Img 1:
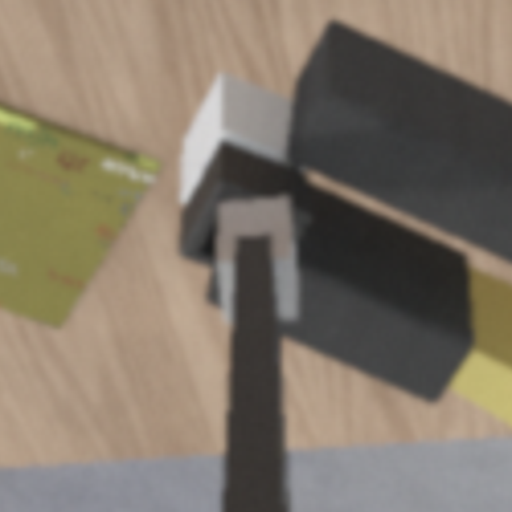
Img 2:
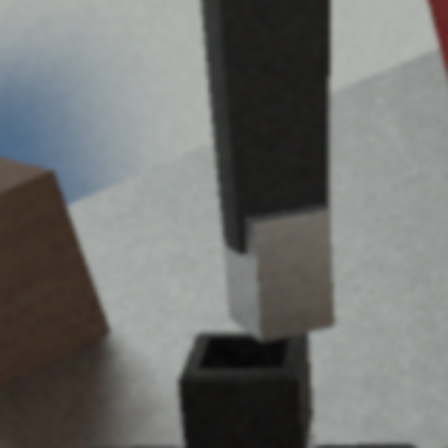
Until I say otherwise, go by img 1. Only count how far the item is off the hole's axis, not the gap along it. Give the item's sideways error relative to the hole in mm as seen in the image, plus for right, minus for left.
+1.3 mm
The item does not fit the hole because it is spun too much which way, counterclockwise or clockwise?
counterclockwise
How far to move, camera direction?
3.0 mm away from the camera.
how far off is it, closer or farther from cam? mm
closer, 3.0 mm
